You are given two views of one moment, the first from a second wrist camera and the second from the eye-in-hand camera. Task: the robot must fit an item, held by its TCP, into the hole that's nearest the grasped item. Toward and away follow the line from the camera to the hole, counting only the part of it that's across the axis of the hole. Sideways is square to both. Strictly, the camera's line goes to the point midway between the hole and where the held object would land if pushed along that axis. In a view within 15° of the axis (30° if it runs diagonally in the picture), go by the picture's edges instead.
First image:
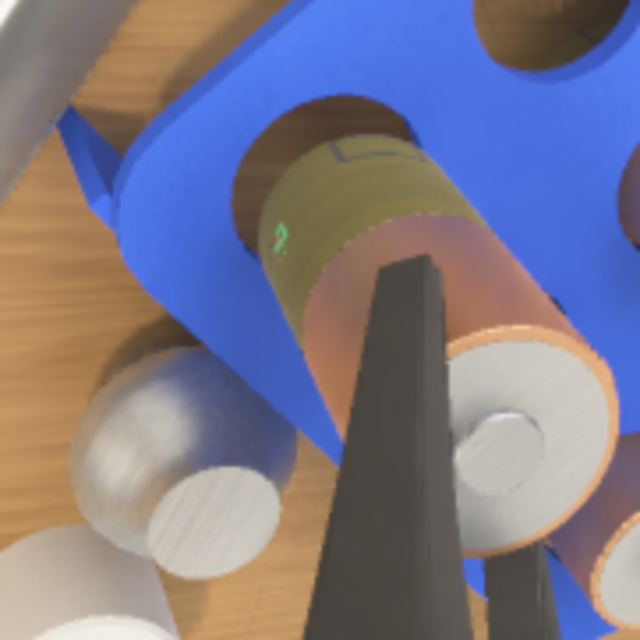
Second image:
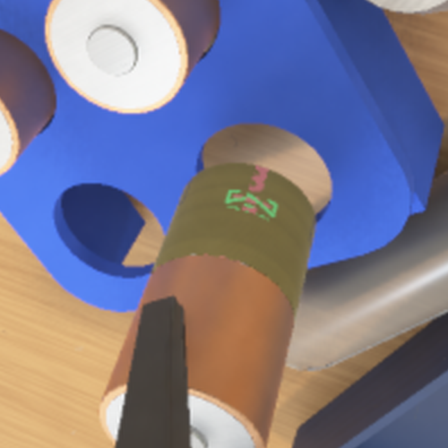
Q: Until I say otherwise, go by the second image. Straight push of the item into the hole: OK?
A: Not yet. Swing the item's back end 5° to the left, pivoting on its tip. Then slide it straight in.
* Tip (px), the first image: (357, 228)
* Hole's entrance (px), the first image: (330, 190)
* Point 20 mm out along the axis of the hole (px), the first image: (384, 261)
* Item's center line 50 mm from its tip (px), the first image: (496, 448)
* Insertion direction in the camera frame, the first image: [-0.36, -0.40, 0.84]
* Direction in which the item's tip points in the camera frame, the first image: [-0.28, -0.36, 0.89]
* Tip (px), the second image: (247, 214)
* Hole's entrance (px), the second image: (262, 181)
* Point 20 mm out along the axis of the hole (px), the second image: (232, 246)
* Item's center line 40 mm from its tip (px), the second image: (195, 384)
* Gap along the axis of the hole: 10.8 mm
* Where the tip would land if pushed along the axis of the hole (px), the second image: (262, 181)
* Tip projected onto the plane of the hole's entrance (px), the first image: (330, 191)
